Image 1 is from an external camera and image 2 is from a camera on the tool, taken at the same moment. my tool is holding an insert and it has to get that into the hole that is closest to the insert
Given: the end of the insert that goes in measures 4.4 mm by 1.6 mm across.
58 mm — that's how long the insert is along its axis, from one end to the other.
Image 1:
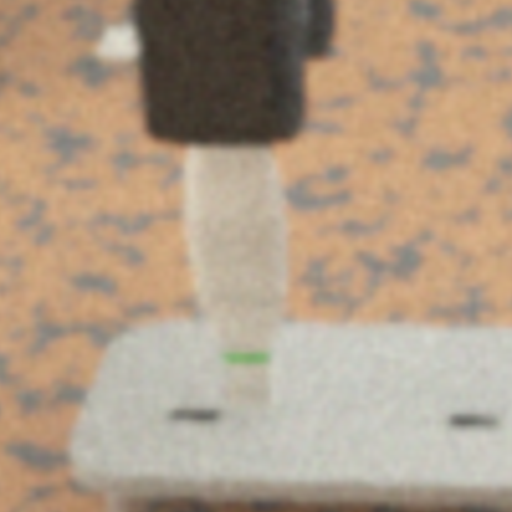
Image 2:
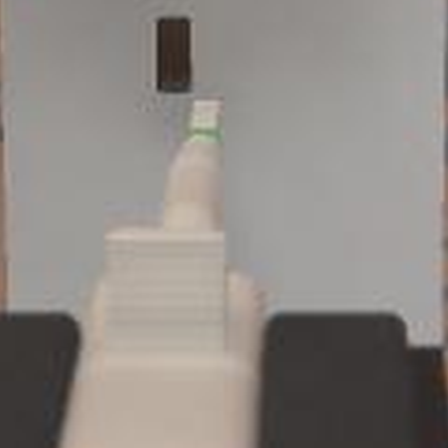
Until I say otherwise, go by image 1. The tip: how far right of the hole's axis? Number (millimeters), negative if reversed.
5.4

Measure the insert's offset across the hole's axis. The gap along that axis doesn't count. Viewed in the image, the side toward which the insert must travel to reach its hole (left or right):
Left

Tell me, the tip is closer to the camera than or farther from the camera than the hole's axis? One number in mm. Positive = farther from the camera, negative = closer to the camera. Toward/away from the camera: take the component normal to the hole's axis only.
0.8

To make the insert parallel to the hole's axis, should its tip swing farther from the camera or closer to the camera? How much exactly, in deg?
0.0°

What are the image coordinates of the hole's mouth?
(194, 414)

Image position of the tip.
(251, 403)

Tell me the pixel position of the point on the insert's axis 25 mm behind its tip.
(231, 170)

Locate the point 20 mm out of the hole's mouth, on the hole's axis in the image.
(177, 229)

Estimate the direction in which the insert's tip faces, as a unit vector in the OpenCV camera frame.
[0.01, 0.89, 0.46]

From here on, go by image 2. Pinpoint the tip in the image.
(207, 131)

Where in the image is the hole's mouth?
(173, 55)

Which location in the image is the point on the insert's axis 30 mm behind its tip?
(178, 369)

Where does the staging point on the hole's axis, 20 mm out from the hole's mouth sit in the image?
(150, 189)

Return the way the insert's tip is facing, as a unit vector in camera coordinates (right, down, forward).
[0.00, -0.19, 0.98]

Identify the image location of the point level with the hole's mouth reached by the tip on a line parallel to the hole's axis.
(207, 130)

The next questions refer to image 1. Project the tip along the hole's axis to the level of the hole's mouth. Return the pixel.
(251, 404)
